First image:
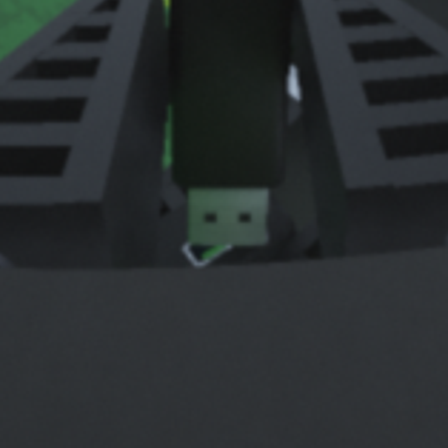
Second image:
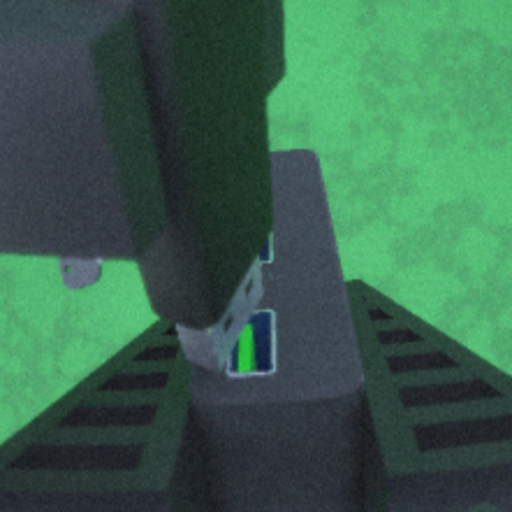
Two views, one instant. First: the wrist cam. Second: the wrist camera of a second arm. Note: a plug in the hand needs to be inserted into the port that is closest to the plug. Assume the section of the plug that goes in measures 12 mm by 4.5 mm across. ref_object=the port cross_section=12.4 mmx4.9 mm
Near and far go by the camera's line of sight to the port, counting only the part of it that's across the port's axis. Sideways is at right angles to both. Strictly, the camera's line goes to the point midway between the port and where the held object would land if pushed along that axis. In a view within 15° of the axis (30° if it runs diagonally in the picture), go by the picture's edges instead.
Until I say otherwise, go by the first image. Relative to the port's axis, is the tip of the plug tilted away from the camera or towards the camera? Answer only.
Towards
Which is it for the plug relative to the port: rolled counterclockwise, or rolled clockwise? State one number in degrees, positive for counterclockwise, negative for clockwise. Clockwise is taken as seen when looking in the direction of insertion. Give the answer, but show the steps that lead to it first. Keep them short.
Across its tip, its midline runs from (188, 236) to (265, 237)
Matched to the port, that would run from (192, 247) to (260, 226)
So it's rolled about 26° clockwise
=> -26
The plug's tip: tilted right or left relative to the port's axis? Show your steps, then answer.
Tip at (227, 237)
30 mm back along its center line: (229, 70)
If it were straight, that would be at (153, 105)
The difference has a component of 84.1 px right
At about 7.21 px/mm, that's 84.1 / 7.21 = 11.7 mm
Its back end leans asin(11.7 / 30) = 23° that way, so its tip points left
=> Left
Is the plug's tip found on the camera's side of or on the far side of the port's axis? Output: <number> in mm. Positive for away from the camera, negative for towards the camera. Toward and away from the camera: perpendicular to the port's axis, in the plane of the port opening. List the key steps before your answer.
The first image: tip at (227, 237), port at (224, 235)
The second image: tip at (225, 325), port at (251, 341)
Let g be the gap along the axis, d the offset away from the first image's camera, and s the offset to the right in the first image
s ≈ 0.3 mm
In the first image it looks -0.4 mm out along the axis: 0.69 g + 0.73 d = -0.4
In the second image it looks -2.9 mm across the axis (right is positive): 0.98 d - 0.19 s = -2.9
Solving: g = 2.5 mm, d = -2.9 mm
=> -2.9
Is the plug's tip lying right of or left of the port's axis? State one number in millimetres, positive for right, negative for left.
0.3
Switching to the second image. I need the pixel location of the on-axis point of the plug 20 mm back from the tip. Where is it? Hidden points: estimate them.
(205, 211)
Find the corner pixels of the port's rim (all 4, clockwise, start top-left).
(233, 314), (271, 311), (273, 371), (229, 374)
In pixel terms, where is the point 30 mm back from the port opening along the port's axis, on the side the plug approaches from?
(225, 94)
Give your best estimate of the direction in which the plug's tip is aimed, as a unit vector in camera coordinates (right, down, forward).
[0.03, 0.66, 0.75]
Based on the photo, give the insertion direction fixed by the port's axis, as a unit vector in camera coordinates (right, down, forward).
[0.07, 0.90, 0.43]
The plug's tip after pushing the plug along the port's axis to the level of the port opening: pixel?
(227, 342)
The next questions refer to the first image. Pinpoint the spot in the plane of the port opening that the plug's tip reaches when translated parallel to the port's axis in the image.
(232, 246)
